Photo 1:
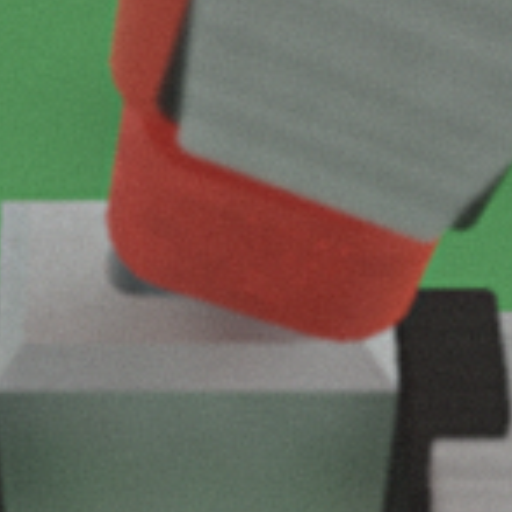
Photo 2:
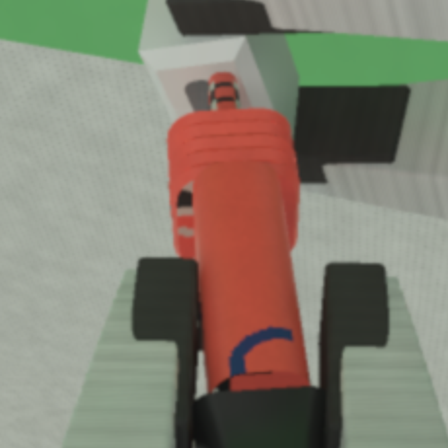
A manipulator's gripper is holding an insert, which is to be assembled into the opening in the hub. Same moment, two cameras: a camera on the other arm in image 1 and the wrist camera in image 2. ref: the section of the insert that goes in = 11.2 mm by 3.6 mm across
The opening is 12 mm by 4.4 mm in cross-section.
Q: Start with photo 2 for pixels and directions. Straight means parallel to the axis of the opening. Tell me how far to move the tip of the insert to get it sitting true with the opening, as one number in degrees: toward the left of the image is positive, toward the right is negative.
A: -9°
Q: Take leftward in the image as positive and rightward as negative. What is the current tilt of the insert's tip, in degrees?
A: 9°
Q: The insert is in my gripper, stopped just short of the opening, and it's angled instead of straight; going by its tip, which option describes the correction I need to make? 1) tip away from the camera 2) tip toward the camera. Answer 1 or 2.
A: 2
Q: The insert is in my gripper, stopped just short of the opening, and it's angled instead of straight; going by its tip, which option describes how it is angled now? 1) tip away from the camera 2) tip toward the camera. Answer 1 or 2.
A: 1
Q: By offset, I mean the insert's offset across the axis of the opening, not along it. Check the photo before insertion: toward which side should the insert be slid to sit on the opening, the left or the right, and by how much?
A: The left, 1.3 mm
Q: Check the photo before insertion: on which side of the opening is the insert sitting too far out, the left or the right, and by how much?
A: The right, 1.3 mm
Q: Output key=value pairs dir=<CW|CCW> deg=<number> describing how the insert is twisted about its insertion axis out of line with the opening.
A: dir=CW deg=16
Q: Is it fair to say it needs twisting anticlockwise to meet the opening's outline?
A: Yes
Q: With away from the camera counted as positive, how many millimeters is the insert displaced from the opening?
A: -2.9 mm
